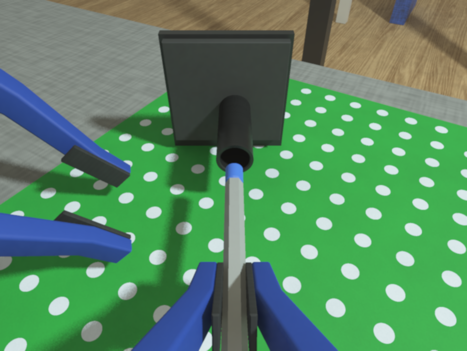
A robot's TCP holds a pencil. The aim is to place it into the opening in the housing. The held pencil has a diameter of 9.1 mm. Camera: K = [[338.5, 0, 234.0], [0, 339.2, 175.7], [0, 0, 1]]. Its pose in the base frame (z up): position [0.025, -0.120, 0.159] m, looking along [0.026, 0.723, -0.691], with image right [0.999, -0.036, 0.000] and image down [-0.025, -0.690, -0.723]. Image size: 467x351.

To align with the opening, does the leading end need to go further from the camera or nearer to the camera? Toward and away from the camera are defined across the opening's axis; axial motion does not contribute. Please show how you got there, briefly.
Leading end at (234, 168), opening at (234, 160)
Gap along the axis ≈ 9.6 mm
Pushed straight in, it lands at (234, 156)
Its miss has a component of 3.5 px nearer to the camera
Scale that way ≈ 1.38 px/mm
Offset = 3.5 / 1.38 = 2.5 mm
Answer: further
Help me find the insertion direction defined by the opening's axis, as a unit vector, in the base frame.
[0.04, 1.00, 0.00]
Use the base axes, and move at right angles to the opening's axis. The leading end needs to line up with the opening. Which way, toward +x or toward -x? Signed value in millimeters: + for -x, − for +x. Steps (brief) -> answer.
Move to the right ≈ 0.4 mm, along [1.00, -0.04, 0.00]
Move further from the camera ≈ 2.6 mm, along [0.00, 0.00, -1.00]
x: 0.4 × 1.0 + 2.6 × 0.0 = 0.4 mm
Answer: -0.4
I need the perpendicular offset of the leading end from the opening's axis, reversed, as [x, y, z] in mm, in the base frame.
[0.4, 0.0, -2.6]
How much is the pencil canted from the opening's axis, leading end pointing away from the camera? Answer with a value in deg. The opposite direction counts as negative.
1
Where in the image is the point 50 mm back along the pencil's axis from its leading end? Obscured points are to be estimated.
(234, 248)
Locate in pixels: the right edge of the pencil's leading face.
(240, 168)
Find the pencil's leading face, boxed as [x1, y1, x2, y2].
[227, 163, 240, 173]
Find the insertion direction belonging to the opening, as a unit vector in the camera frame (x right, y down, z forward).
[0.00, -0.69, 0.72]
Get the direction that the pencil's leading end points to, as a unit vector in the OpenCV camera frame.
[0.00, -0.68, 0.73]
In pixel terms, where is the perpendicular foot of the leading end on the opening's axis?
(234, 172)
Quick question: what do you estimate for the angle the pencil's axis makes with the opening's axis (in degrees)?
1 degree
